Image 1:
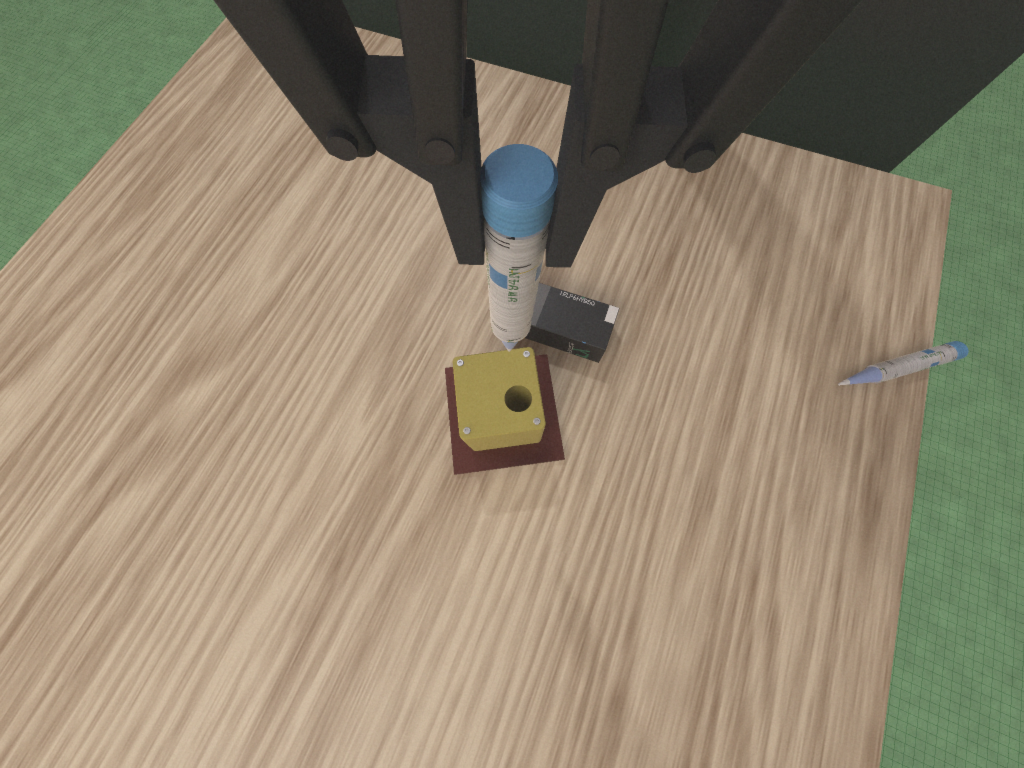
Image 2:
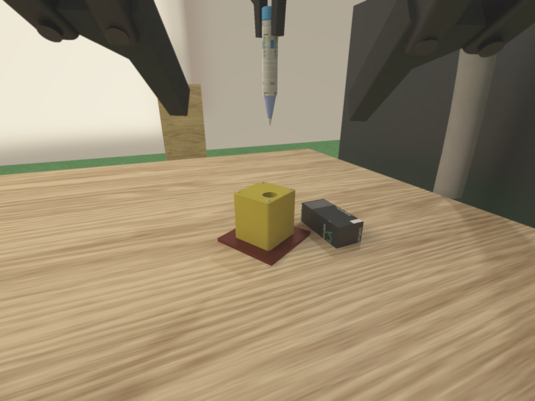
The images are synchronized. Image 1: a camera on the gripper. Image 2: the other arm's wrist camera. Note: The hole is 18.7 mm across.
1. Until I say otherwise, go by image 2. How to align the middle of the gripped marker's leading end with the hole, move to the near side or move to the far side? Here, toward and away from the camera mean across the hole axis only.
Near side

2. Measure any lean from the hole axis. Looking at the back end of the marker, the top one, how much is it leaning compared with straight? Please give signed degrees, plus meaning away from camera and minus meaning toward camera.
-4°

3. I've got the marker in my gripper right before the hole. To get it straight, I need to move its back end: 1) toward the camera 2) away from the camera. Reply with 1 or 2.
2
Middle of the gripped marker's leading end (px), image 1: [509, 349]
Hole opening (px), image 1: [518, 398]
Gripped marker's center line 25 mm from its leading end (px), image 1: [510, 330]
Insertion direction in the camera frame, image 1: [0.03, 0.29, 0.96]
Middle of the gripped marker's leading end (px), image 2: [269, 125]
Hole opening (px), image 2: [269, 194]
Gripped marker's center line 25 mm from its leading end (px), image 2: [269, 101]
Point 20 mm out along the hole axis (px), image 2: [270, 179]
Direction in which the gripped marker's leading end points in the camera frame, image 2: [0.00, 0.90, 0.44]
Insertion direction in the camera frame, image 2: [0.00, 0.93, 0.38]
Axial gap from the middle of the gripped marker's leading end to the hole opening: 81.7 mm
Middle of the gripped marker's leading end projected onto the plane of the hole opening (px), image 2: [269, 193]
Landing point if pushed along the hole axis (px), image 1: [513, 394]

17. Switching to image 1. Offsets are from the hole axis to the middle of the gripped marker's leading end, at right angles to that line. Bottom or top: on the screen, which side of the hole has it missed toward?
top

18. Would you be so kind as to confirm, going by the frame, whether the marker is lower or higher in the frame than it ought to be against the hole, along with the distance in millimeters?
Higher, 2.6 mm
